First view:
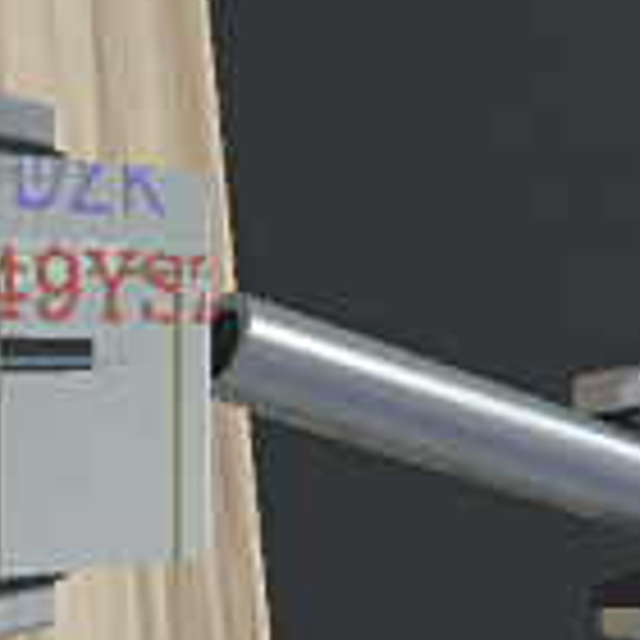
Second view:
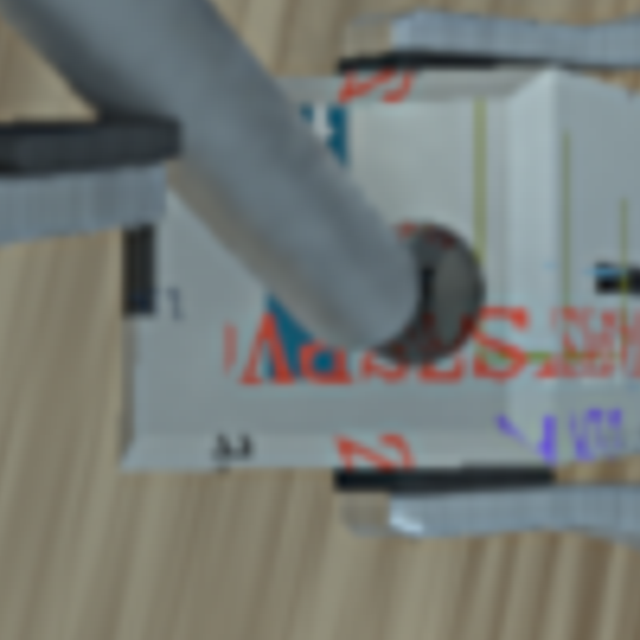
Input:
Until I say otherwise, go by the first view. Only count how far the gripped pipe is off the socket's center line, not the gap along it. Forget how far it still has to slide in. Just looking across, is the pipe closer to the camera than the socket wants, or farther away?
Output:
farther away
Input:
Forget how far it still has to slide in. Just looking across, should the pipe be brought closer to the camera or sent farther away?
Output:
closer
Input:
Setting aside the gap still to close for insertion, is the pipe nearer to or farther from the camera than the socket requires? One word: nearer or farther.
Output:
farther
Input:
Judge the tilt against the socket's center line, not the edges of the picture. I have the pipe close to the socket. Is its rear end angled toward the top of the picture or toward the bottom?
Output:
Bottom
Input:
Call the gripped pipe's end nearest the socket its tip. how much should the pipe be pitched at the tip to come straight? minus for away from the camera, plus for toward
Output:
+7.2°
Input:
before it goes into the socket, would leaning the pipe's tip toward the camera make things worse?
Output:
no
